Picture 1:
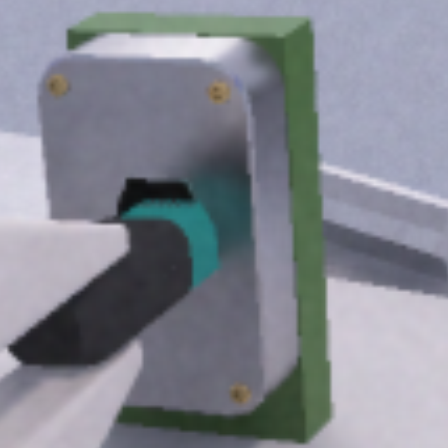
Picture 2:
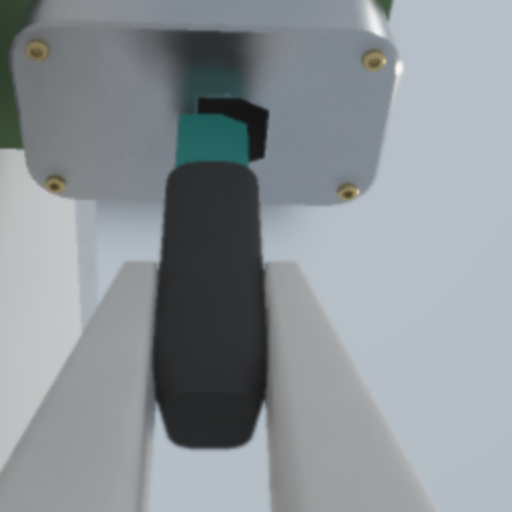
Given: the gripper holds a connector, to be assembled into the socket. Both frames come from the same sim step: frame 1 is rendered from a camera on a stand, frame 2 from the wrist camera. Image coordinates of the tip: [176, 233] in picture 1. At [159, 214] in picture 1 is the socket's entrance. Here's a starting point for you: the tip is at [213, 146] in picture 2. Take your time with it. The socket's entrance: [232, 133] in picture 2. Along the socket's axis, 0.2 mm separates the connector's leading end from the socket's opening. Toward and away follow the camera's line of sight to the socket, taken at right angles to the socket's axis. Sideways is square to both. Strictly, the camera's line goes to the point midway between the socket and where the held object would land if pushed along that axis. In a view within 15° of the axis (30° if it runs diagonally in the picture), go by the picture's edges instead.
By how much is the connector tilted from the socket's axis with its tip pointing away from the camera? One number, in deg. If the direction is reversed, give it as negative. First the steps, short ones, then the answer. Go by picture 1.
Tip at [176, 233]
50 mm back along its center line: [48, 329]
If it were straight, that would be at [48, 329]
The difference has a component of 0.0 px further from the camera
At about 4.86 px/mm, that's 0.0 / 4.86 = 0.0 mm
Its tail end leans asin(0.0 / 50) = 0° that way
Answer: 0

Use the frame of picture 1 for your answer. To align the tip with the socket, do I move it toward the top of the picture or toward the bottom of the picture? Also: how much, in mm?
Up, 4.7 mm

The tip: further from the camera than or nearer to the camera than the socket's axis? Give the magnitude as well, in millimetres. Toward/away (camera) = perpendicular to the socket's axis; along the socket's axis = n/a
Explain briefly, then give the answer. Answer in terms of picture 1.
Picture 1: tip at [176, 233], socket at [159, 214]
Picture 2: tip at [213, 146], socket at [232, 133]
Let g be the gap along the axis, d the offset away from picture 1's camera, and s the offset downward in picture 1
s ≈ 4.7 mm
In picture 1 it looks -0.5 mm out along the axis: 0.53 g + 0.85 d - 0.01 s = -0.5
In picture 2 it looks 2.3 mm out along the axis: 0.67 g - 0.63 d + 0.39 s = 2.3
Solving: g = 0.1 mm, d = -0.6 mm
Answer: Nearer, 0.6 mm

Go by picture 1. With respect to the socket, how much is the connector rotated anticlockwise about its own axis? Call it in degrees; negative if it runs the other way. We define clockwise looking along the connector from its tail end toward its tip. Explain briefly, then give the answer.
Across its tip, its midline runs from [172, 200] to [179, 265]
Matched to the socket, that would run from [173, 200] to [178, 265]
So it's rolled about 2° anticlockwise
Answer: 2
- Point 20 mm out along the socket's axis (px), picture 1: [110, 249]
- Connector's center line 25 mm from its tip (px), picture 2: [211, 253]
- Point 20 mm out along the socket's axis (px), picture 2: [233, 215]
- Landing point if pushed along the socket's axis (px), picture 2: [213, 145]
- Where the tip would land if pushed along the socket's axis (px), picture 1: [176, 233]

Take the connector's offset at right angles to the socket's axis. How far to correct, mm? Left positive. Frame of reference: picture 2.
-3.6 mm

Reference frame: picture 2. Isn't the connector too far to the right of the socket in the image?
No
